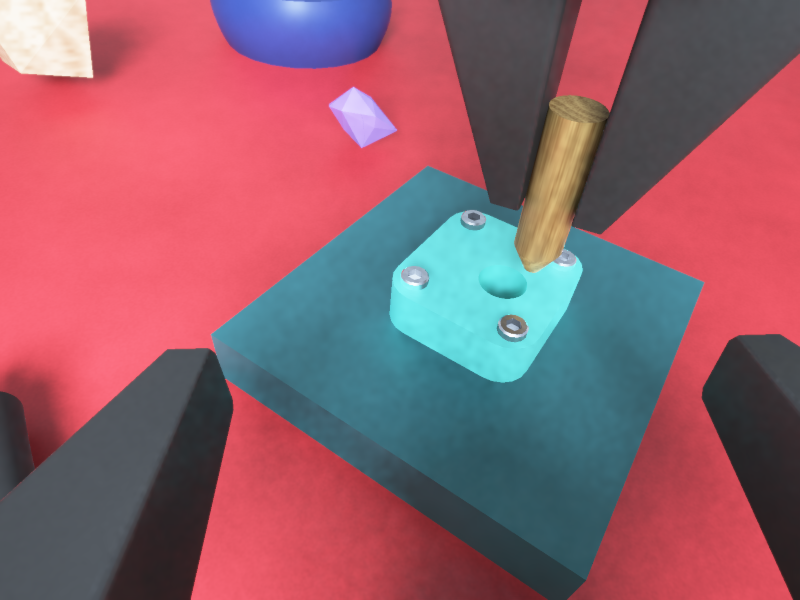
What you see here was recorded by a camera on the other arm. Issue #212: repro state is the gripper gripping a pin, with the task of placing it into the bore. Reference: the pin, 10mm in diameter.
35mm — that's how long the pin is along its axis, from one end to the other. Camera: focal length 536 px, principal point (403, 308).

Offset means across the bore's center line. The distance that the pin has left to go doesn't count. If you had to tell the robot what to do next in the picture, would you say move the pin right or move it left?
I'd say move it left.

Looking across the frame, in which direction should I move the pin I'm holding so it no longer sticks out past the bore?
To the left.

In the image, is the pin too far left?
No
